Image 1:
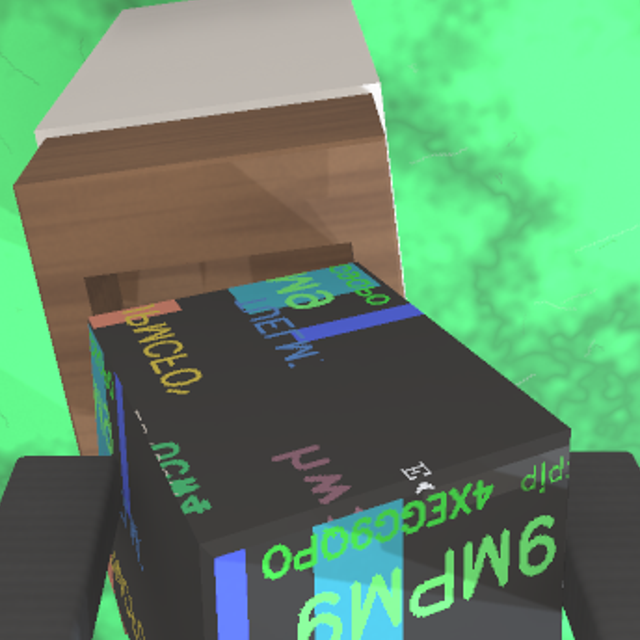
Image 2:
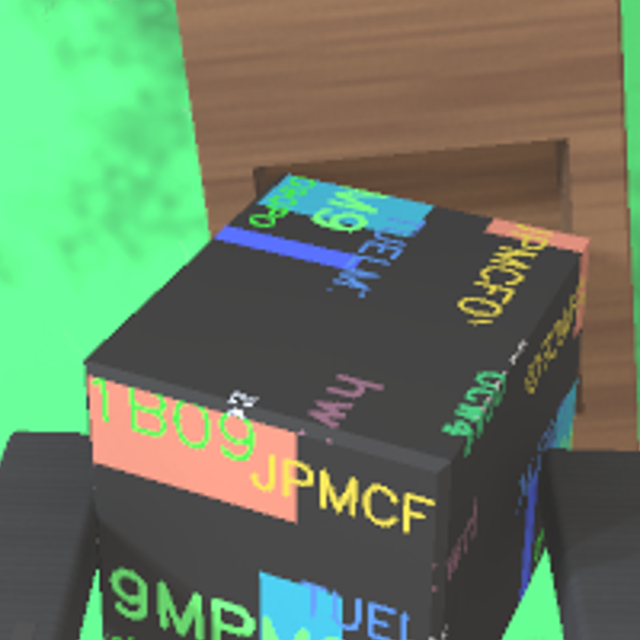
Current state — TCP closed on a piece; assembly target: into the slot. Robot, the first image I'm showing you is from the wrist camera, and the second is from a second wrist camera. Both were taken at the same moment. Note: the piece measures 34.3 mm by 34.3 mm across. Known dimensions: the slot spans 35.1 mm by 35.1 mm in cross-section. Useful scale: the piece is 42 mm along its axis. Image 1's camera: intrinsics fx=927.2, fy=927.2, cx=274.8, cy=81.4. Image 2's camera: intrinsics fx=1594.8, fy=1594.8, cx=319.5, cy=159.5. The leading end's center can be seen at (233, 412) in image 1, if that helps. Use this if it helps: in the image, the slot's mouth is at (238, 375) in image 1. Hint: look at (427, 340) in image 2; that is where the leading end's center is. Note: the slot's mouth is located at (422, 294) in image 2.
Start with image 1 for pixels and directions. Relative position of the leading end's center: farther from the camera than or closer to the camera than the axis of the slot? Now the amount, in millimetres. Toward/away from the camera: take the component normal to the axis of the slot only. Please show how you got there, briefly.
Image 1: leading end at (233, 412), slot at (238, 375)
Image 2: leading end at (427, 340), slot at (422, 294)
Let g be the gap along the axis, d the offset away from image 1's camera, and s the offset to the right in image 1
s ≈ -0.3 mm
In image 1 it looks 4.4 mm out along the axis: 0.57 g + 0.82 d = 4.4
In image 2 it looks 5.0 mm out along the axis: 0.45 g - 0.87 d - 0.19 s = 5.0
Solving: g = 9.1 mm, d = -1.0 mm
Answer: Closer, 1.0 mm
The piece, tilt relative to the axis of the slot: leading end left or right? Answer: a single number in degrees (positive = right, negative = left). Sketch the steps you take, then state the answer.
Leading end at (233, 412)
30 mm back along its center line: (342, 573)
If it were straight, that would be at (218, 615)
The difference has a component of 121.2 px right
At about 10.53 px/mm, that's 121.2 / 10.53 = 11.5 mm
Its tail end leans asin(11.5 / 30) = 23° that way, so its leading end points left
Answer: -23
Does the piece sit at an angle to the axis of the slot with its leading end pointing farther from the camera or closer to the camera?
Farther
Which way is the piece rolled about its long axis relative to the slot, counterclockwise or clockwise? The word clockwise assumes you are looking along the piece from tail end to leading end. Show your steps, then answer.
Across its leading end, its midline runs from (104, 446) to (349, 382)
Matched to the slot, that would run from (106, 462) to (348, 367)
So it's rolled about 8° clockwise
Answer: Clockwise
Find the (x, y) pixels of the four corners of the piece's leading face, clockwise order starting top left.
(94, 319), (348, 266), (351, 491), (113, 564)
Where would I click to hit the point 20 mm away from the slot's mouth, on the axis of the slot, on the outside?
(230, 480)
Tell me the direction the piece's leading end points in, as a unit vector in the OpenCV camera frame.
[-0.39, -0.19, 0.90]
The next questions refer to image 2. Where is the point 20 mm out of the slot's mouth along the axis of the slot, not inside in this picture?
(430, 381)
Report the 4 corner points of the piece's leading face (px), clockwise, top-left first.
(292, 178), (583, 240), (560, 499), (292, 425)
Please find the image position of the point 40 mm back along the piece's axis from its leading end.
(266, 561)
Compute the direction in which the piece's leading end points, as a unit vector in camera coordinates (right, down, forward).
[0.41, -0.40, 0.82]
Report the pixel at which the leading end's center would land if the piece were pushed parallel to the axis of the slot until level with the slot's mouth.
(423, 302)
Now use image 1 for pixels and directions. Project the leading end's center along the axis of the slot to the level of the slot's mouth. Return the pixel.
(236, 369)
